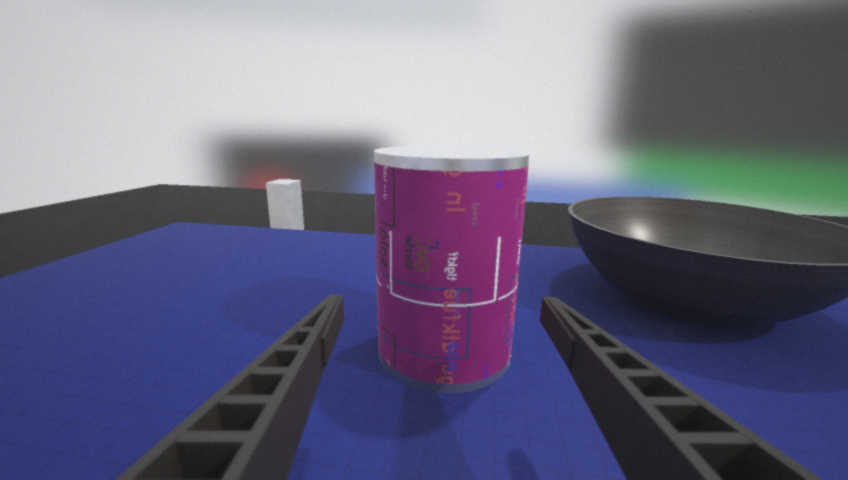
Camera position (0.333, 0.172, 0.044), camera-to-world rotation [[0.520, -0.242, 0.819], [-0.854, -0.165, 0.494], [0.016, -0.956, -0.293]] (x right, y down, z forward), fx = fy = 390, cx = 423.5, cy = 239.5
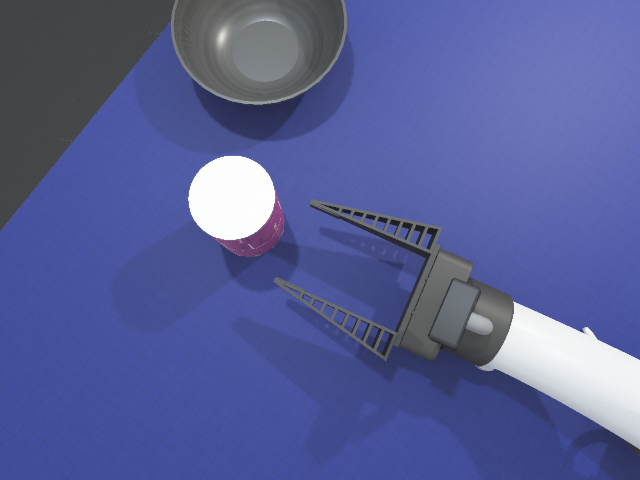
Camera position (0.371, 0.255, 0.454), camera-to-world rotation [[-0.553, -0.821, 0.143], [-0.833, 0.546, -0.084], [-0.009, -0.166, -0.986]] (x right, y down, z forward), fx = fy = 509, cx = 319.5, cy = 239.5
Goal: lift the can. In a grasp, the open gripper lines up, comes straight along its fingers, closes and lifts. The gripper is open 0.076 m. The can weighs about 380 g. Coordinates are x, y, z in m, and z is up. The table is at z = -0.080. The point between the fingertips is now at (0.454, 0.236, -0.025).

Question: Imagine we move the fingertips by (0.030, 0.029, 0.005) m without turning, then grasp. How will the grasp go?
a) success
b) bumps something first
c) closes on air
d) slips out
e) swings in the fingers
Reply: b
